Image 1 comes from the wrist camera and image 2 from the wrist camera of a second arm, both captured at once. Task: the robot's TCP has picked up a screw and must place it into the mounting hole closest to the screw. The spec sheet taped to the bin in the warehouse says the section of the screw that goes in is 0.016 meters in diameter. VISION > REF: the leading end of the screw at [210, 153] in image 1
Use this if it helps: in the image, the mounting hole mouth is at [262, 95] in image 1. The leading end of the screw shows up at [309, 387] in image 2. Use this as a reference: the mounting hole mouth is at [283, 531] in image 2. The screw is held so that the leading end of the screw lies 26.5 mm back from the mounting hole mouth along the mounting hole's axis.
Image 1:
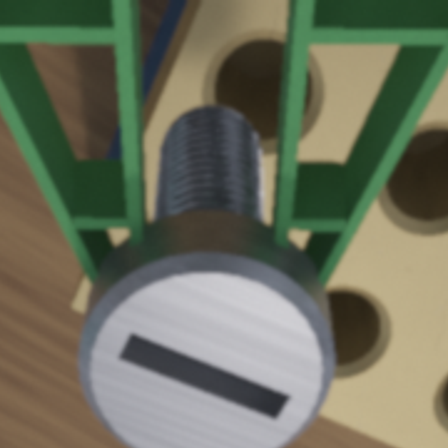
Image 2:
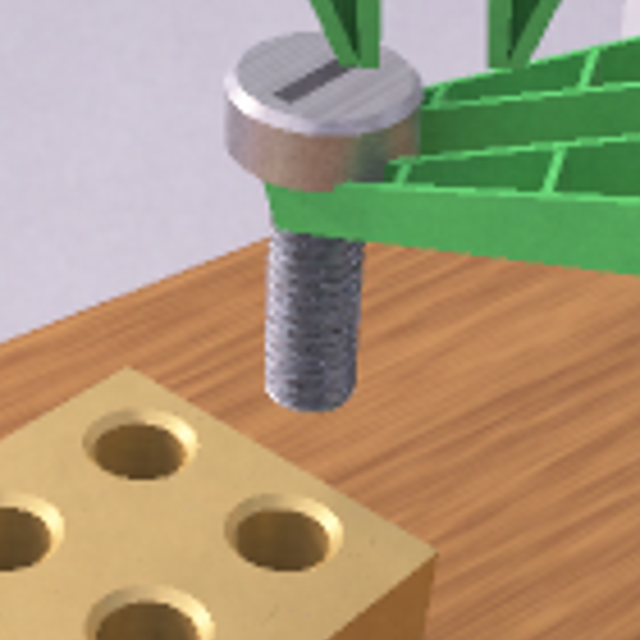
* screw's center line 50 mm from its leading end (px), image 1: [206, 329]
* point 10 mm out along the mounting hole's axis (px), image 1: [262, 116]
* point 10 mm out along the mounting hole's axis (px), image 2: [288, 488]
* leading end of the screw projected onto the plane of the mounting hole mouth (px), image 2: [296, 504]
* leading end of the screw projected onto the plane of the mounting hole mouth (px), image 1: [216, 93]

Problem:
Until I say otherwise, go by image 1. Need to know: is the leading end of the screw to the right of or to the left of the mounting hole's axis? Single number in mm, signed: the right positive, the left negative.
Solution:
-8

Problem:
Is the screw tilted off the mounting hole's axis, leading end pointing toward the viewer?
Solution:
yes

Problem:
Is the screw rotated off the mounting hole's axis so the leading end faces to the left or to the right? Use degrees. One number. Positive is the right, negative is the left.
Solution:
-2.2

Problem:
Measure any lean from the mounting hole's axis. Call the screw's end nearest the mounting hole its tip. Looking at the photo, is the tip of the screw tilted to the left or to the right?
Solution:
To the left.

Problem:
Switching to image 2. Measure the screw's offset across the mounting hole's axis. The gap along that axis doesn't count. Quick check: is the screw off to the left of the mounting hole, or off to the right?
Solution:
It's off to the right.

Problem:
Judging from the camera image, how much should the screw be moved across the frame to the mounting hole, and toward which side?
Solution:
2 mm toward the left
